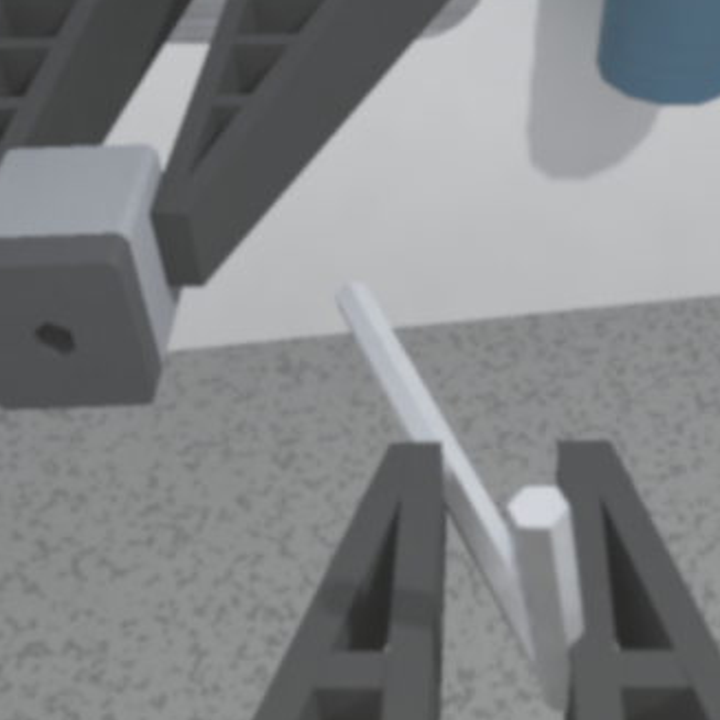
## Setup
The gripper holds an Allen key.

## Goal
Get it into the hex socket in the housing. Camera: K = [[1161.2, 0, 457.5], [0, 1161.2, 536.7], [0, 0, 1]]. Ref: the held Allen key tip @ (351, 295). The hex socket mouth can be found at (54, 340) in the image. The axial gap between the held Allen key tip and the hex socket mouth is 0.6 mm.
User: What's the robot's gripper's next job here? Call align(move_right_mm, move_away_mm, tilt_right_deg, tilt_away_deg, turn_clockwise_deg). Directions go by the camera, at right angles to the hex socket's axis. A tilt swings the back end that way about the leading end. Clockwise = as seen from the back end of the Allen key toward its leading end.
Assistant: align(-27.2, 15.3, -18, 7, 7)
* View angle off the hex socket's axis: 40°
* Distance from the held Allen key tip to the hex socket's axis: 31.2 mm
